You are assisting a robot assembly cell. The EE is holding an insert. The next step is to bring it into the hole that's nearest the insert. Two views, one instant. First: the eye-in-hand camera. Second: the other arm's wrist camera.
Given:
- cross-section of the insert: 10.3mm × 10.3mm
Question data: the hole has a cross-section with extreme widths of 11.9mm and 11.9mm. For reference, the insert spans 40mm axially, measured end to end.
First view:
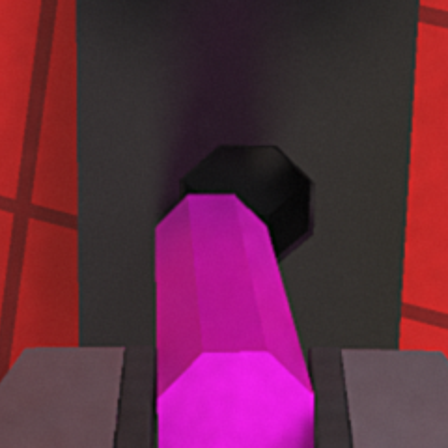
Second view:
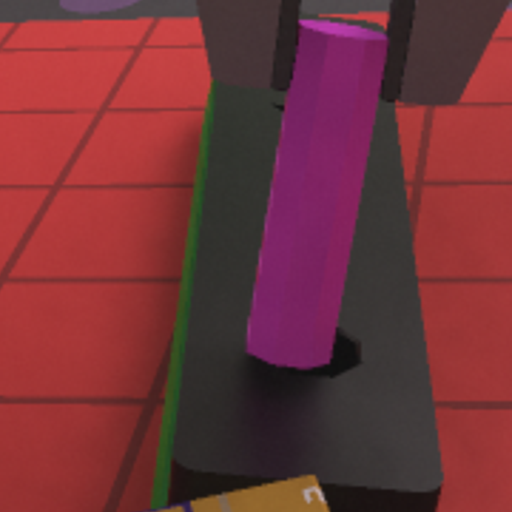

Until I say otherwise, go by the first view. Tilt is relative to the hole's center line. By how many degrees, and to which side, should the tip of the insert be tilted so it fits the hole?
3° to the right
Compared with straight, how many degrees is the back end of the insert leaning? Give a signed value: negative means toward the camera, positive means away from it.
-13°
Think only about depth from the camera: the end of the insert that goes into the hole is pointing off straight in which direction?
Away from the camera
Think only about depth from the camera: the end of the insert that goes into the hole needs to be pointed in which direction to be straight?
Toward the camera
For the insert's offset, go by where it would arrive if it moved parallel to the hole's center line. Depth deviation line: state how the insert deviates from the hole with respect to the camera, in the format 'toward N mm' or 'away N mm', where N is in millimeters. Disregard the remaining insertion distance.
away 3.7 mm
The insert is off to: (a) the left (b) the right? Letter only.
a
